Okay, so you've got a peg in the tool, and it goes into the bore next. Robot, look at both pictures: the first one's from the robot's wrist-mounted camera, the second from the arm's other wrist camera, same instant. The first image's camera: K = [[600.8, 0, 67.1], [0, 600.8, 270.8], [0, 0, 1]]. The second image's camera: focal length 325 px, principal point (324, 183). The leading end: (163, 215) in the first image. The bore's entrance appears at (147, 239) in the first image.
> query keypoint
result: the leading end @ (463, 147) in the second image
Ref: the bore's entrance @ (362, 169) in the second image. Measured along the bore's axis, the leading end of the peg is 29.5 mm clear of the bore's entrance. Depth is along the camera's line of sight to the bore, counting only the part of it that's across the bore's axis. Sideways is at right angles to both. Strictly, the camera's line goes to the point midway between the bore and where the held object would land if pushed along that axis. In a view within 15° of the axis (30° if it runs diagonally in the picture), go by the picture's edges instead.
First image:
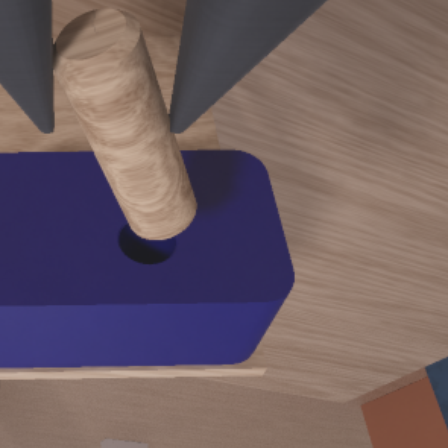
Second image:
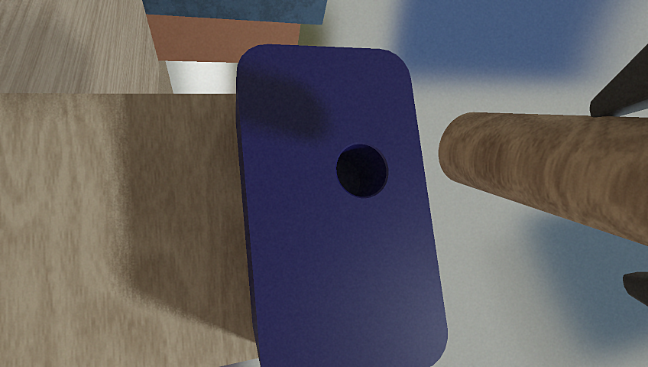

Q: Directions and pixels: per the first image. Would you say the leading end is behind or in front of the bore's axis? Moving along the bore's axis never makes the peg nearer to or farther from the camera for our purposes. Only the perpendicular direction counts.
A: in front

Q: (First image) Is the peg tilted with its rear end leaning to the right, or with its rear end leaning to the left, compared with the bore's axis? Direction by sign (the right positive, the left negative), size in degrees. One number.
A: -20

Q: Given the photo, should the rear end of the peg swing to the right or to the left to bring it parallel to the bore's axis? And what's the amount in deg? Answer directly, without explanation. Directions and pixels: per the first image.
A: right, 20°

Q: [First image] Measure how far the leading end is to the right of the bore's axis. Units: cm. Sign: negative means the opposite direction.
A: 0.29

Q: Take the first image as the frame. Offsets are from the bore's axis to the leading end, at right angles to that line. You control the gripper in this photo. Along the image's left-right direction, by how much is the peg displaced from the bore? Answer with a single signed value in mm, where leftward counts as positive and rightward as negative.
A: -2.9 mm

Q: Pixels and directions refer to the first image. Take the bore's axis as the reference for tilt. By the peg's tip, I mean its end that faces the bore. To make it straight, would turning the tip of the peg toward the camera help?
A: Yes

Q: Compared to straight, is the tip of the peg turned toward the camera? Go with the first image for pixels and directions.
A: No
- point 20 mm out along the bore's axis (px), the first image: (155, 195)
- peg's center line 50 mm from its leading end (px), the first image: (99, 55)
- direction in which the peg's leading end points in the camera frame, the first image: [0.36, 0.50, 0.79]
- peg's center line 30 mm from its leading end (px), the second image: (593, 171)
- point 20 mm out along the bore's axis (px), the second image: (391, 156)
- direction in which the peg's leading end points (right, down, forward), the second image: [-0.29, -0.23, 0.93]
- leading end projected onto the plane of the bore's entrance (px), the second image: (403, 169)
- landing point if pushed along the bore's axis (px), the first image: (149, 279)
